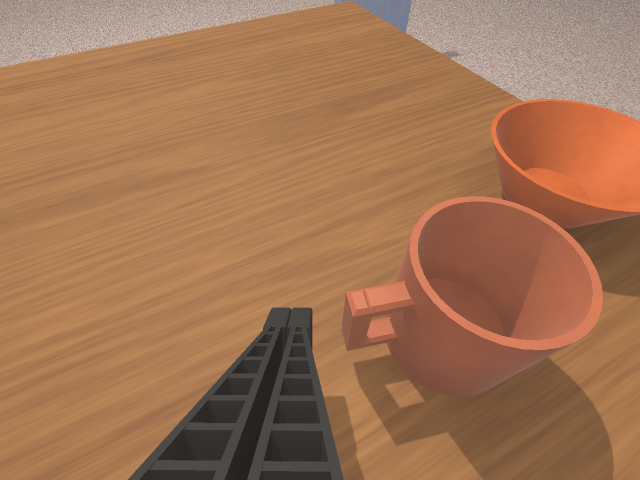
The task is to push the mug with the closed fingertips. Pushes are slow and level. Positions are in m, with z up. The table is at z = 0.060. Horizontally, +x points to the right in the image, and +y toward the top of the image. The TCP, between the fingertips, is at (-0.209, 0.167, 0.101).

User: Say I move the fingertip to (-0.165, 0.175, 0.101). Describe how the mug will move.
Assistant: It slides along with almost no turn.

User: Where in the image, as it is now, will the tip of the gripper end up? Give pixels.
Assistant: (377, 312)

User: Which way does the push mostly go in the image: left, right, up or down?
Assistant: right

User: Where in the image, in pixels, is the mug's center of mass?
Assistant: (452, 308)

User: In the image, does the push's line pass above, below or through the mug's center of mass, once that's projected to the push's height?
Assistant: Through it
